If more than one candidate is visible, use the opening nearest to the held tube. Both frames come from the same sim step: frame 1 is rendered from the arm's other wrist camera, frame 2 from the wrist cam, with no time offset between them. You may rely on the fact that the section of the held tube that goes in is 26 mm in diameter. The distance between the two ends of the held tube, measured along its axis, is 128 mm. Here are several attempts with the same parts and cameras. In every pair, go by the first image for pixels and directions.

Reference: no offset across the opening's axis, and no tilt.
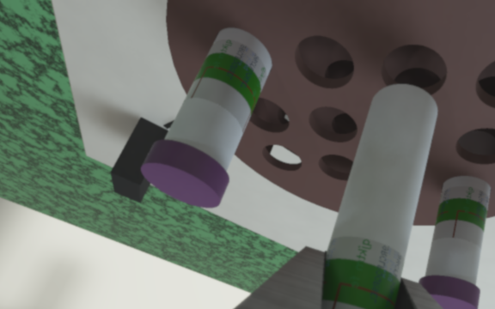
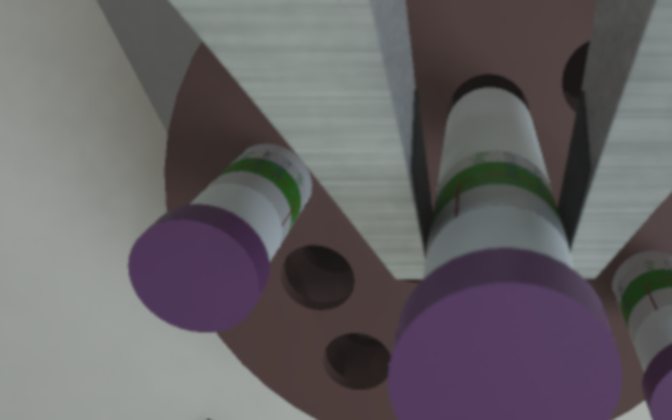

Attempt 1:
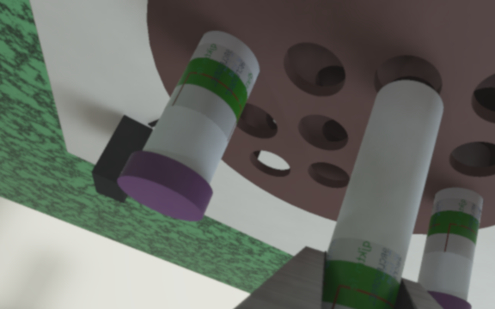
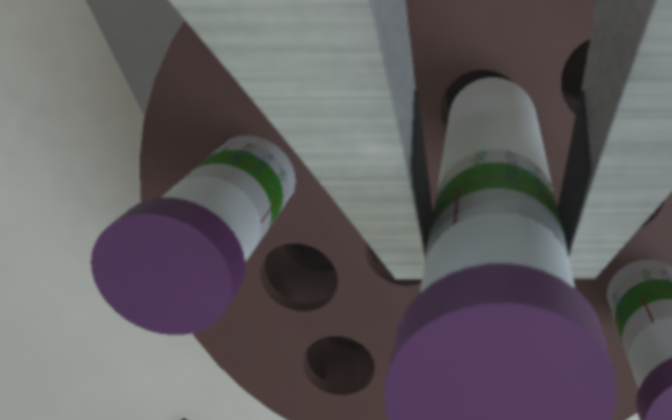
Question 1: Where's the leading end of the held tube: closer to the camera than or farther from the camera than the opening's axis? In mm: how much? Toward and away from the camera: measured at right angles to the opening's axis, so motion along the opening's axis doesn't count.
0.5 mm farther
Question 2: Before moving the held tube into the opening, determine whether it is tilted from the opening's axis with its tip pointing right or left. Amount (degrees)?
1° right
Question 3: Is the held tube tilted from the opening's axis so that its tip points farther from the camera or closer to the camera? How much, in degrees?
2° closer
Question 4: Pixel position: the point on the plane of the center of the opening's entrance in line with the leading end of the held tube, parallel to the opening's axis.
(413, 87)
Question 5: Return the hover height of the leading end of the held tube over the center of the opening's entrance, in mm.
9.0

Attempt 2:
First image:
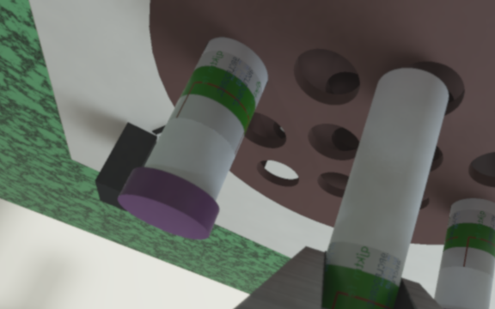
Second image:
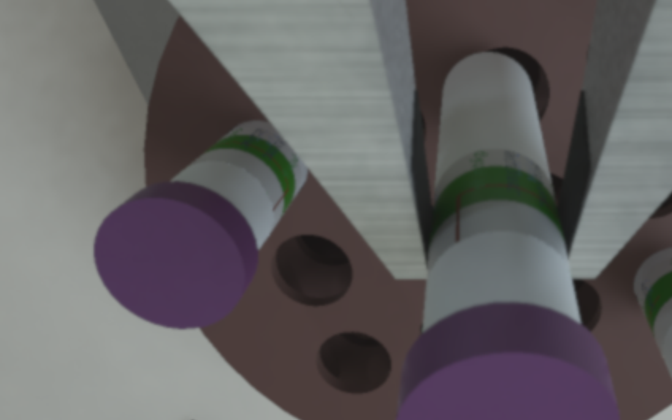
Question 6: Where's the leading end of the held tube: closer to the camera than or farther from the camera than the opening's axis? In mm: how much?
1.1 mm closer
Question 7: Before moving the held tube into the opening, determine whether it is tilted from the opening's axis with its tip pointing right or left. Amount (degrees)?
1° right
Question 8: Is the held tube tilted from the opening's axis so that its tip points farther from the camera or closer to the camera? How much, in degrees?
8° closer
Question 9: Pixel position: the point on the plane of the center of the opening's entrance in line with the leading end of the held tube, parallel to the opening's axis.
(413, 87)
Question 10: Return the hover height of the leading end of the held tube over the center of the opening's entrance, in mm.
1.9

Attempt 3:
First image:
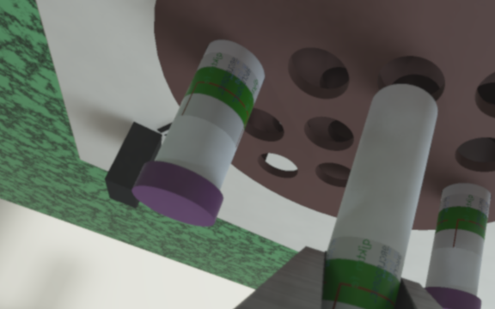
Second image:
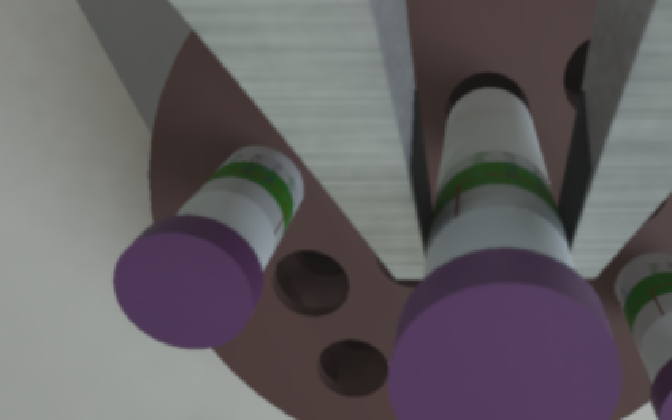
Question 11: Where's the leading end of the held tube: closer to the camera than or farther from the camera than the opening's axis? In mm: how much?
1.9 mm farther
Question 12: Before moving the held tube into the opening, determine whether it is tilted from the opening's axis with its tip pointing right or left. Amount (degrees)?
1° right
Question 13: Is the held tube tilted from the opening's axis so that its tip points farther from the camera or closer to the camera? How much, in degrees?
1° farther
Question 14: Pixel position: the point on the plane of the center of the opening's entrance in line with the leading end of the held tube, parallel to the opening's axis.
(408, 88)
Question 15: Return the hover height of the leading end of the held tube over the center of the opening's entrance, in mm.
10.4
